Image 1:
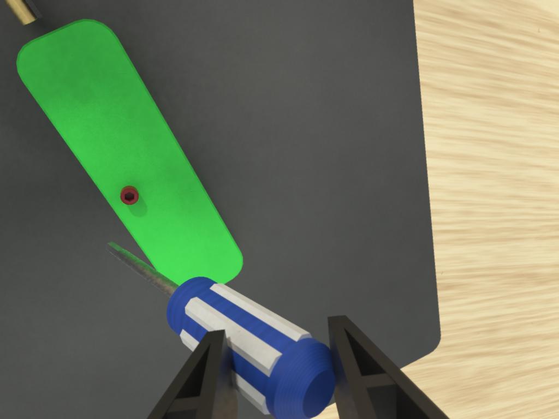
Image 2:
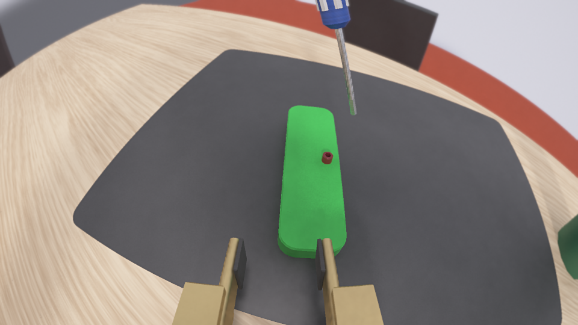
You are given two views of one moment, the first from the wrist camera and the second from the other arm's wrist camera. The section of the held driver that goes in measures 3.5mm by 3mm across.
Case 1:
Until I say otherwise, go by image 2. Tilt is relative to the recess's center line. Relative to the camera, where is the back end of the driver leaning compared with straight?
Away from the camera

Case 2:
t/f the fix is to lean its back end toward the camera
true

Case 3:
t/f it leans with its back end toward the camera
false

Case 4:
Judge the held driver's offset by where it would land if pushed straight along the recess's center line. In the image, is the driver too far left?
No

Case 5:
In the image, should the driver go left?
Yes

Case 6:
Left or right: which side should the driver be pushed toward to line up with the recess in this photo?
left

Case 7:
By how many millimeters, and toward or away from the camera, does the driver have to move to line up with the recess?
7 mm toward the camera.

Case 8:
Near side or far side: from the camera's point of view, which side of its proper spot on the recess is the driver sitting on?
Far side

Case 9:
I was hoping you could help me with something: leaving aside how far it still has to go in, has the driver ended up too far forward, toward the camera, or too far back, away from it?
back

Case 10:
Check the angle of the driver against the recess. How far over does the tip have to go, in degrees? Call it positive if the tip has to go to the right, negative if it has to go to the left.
-22°

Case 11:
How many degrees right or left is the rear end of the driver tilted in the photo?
22° left.

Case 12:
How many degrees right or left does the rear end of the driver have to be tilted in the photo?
22° right.

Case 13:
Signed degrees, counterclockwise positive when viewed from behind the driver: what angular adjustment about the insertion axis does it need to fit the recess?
+19

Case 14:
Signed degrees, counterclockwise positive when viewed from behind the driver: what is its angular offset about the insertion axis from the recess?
-19

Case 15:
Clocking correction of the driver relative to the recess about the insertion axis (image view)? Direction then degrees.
CCW 19 deg
